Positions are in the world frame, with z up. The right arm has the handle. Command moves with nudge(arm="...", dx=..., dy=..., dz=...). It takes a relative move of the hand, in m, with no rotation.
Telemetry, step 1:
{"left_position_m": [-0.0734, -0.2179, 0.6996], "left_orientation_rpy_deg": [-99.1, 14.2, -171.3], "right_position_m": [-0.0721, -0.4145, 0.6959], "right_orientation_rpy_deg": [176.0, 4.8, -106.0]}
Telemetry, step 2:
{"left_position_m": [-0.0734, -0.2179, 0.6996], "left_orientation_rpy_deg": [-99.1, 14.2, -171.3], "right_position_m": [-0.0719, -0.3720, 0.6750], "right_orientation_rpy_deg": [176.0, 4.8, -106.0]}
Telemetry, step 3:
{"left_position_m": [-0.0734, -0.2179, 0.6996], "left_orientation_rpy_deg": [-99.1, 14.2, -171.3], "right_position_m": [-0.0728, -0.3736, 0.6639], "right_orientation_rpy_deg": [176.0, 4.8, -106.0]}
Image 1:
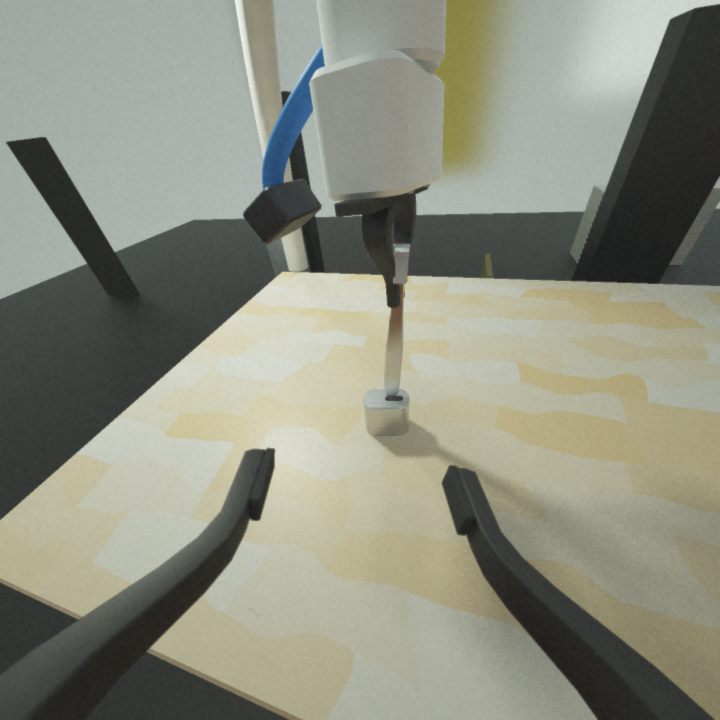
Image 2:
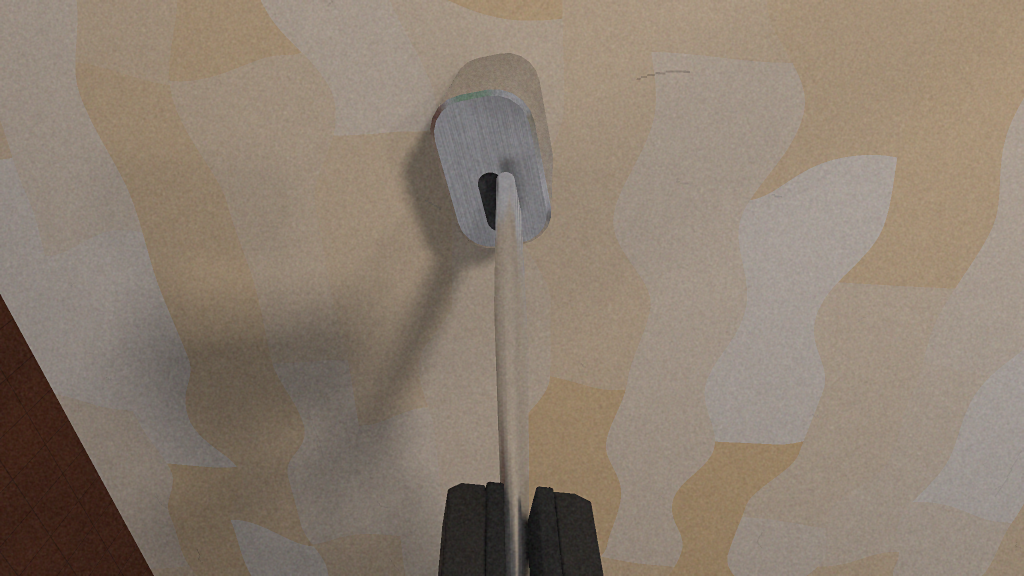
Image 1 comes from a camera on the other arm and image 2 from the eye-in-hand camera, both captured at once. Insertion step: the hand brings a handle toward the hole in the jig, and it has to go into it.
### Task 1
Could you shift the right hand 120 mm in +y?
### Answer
nudge(arm="right", dx=0.0000, dy=0.1200, dz=0.0000)
